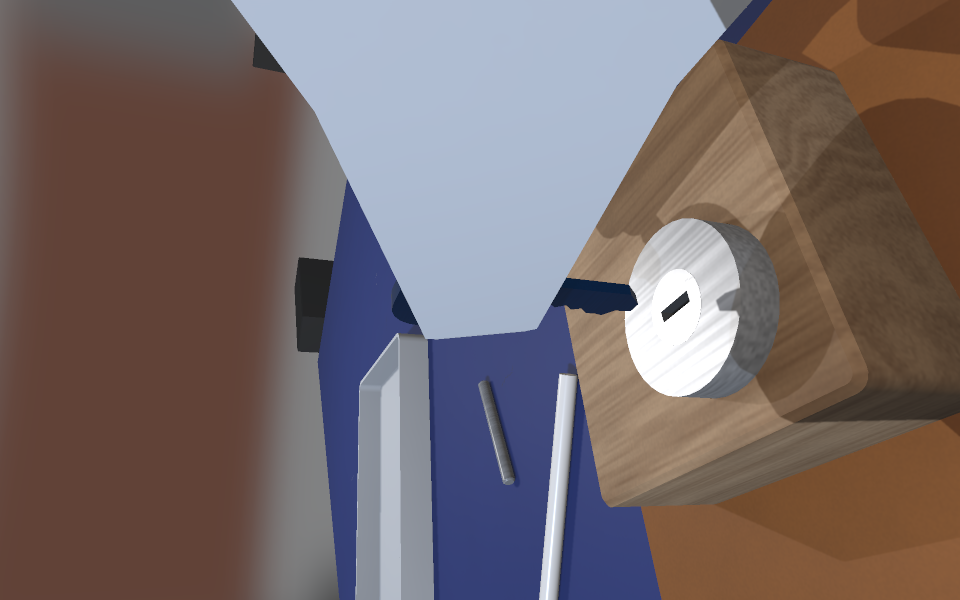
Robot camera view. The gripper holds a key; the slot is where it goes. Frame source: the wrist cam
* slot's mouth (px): [675, 307]
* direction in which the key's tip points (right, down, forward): [0.93, 0.09, 0.35]
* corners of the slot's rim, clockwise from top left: [661, 312], [686, 290], [690, 301], [664, 322]
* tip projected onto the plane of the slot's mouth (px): [675, 306]

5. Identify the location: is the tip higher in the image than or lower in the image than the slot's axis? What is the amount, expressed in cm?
0.0 cm
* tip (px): [633, 302]
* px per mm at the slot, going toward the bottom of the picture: 5.7
